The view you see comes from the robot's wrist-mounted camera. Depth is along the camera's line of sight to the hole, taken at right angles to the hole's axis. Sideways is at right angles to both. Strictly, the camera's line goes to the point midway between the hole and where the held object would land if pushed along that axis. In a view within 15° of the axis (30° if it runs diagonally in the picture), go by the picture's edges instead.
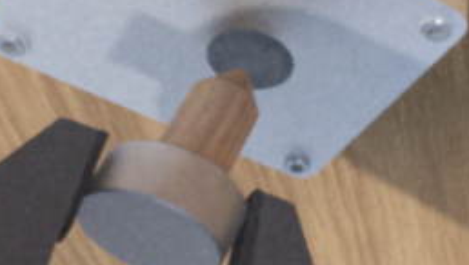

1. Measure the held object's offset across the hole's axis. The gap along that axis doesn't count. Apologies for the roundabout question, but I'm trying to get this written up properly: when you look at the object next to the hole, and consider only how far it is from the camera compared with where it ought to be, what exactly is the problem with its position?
It's too far from the camera
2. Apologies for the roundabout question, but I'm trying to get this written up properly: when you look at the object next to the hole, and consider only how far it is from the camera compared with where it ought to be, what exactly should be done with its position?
Move it closer to the camera
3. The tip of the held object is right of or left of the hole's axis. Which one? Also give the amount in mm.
Left, 1.0 mm
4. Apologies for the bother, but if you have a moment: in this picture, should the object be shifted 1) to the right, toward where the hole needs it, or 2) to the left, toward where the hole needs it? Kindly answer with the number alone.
1
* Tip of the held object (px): [241, 74]
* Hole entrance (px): [250, 60]
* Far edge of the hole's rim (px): [243, 87]
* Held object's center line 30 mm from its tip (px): [173, 193]
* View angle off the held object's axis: 52°
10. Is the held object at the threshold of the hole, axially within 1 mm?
Yes
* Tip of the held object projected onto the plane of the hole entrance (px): [241, 72]
